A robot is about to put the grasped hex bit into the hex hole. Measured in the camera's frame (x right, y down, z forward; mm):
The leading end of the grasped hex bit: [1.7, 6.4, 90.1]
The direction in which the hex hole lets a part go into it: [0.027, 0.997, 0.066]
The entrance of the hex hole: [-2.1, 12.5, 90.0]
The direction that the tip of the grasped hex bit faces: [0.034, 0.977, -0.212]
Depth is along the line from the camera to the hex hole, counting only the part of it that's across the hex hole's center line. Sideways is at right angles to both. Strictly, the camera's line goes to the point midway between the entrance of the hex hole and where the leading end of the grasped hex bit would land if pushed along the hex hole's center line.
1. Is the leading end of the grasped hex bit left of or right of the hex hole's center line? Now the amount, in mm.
4 mm right
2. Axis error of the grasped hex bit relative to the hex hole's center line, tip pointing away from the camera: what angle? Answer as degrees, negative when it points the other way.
-16
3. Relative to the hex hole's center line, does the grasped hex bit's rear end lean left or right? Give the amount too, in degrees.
0°
